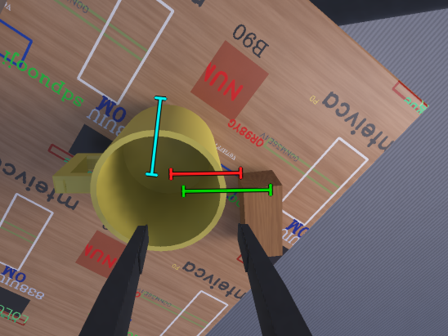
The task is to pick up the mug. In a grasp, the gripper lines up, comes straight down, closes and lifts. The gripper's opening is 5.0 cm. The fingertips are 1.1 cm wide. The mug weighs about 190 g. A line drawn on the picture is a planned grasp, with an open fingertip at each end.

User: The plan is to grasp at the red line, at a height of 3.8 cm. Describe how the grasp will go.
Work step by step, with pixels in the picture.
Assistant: Open fingertips: (171, 174) and (240, 172)
Way in: clear.
The fingers overlap it by 3.9 cm from their tips.
Width at the pads: 0.4 cm
Once gripped, the pads press on it head-on.
Weight: about 190 g
Center of mass: (156, 166), 4.4 cm horizontally from the middle of where it's gripped
The pads can hold that.
Answer: It's held firmly, and lifts cleanly.
